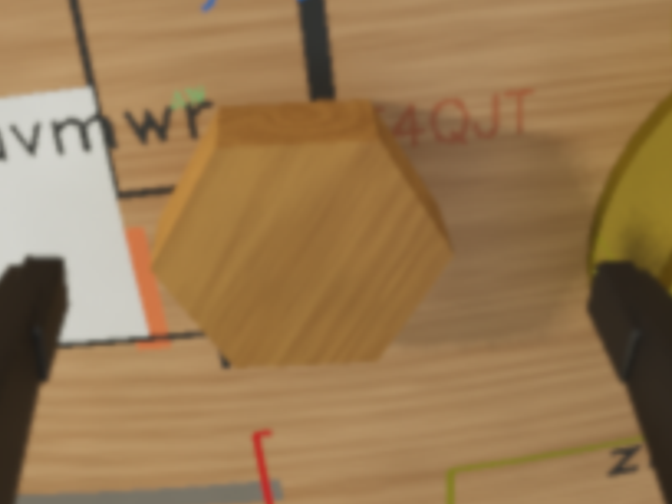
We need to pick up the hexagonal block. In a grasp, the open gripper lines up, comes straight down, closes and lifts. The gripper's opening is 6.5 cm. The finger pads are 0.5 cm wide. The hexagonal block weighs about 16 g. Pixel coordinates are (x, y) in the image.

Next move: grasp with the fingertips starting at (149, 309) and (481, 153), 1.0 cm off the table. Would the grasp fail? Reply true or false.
false
